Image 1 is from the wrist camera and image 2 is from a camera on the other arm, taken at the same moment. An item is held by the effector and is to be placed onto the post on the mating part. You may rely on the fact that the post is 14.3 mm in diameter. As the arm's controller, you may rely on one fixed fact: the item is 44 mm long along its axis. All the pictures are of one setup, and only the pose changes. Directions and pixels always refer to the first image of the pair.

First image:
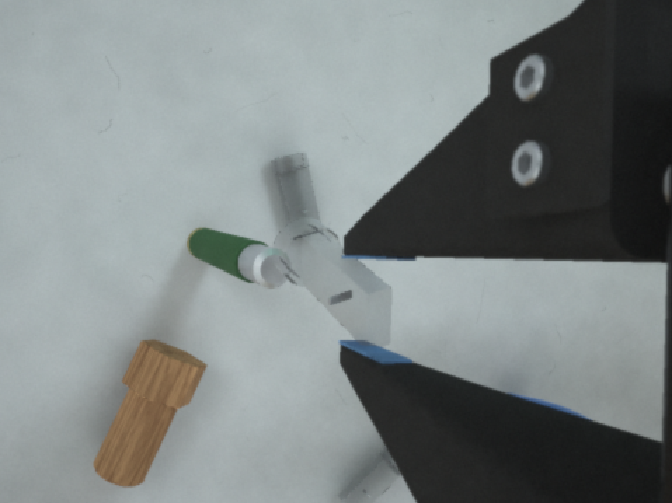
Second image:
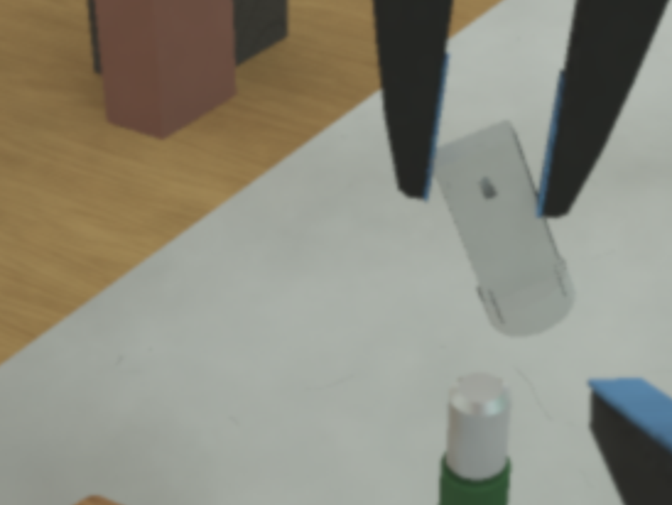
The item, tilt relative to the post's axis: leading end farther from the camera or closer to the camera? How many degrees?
11 deg closer
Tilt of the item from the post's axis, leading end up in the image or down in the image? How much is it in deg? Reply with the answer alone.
17 deg up
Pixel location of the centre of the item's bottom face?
[300, 246]
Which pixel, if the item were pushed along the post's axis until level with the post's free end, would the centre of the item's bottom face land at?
[275, 240]
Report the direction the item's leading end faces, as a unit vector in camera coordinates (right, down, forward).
[-0.46, -0.42, 0.78]

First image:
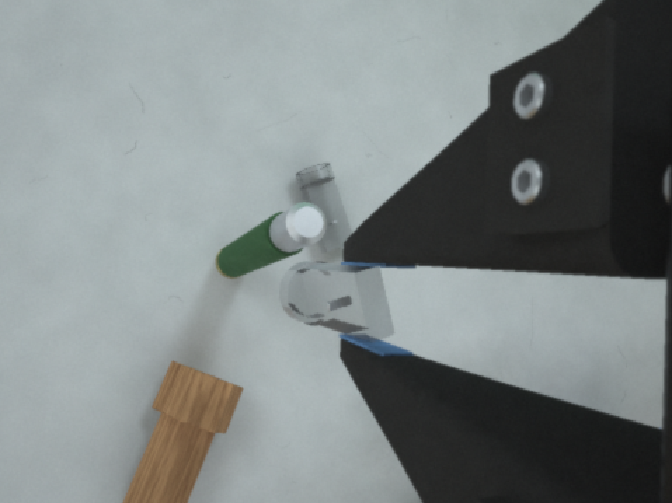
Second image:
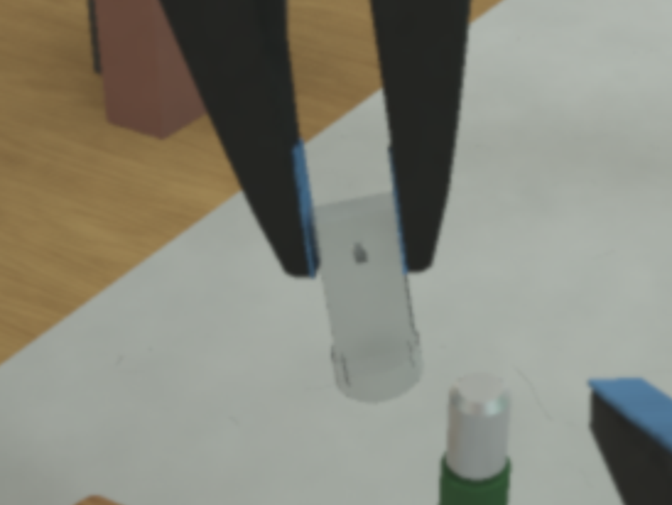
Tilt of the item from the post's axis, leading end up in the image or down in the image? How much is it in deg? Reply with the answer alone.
8 deg up
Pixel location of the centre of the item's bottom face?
[308, 291]
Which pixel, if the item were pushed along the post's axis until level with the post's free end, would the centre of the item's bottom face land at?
[306, 292]
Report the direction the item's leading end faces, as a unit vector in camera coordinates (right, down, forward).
[-0.39, 0.00, 0.92]
